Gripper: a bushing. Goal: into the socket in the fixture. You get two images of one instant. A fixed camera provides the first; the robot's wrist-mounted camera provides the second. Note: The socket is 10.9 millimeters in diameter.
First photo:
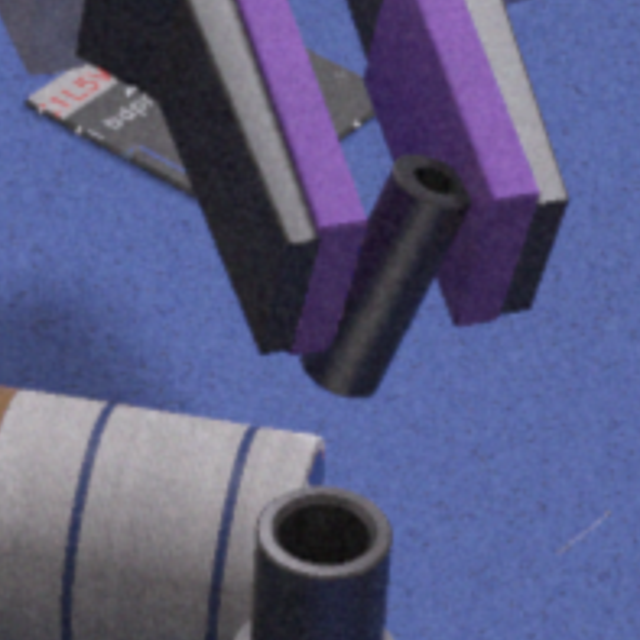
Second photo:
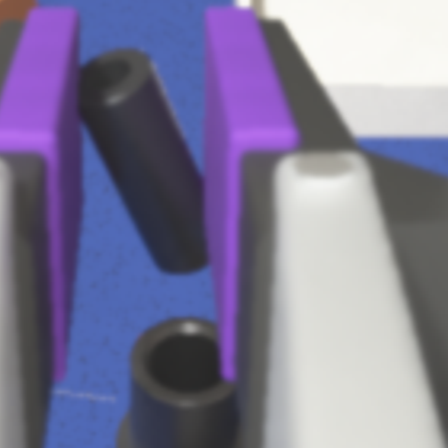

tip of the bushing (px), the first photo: (339, 371)
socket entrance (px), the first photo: (324, 529)
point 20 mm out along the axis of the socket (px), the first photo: (332, 403)
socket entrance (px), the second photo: (188, 358)
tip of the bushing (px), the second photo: (188, 245)
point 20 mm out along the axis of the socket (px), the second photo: (194, 262)
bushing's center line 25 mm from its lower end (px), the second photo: (118, 95)
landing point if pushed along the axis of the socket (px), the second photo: (182, 362)
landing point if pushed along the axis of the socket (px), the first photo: (329, 524)
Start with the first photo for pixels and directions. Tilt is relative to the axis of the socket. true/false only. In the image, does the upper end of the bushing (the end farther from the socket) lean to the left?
false
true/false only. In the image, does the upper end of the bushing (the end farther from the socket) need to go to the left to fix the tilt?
true
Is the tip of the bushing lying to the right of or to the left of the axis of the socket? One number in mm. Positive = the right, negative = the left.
0.5
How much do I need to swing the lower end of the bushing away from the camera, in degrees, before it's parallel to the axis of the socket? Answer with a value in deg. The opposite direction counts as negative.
6
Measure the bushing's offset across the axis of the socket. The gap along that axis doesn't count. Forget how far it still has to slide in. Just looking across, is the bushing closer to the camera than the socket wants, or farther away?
farther away
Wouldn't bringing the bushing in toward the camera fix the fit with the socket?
Yes
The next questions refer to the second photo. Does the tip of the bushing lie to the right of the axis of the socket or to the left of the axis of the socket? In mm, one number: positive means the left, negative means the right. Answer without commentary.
0.8
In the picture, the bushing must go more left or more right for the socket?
More right
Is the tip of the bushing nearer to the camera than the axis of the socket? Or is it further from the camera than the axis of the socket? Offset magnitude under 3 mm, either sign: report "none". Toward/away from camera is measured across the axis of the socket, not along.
none
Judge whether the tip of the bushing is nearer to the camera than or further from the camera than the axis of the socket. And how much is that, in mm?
nearer, 0.9 mm
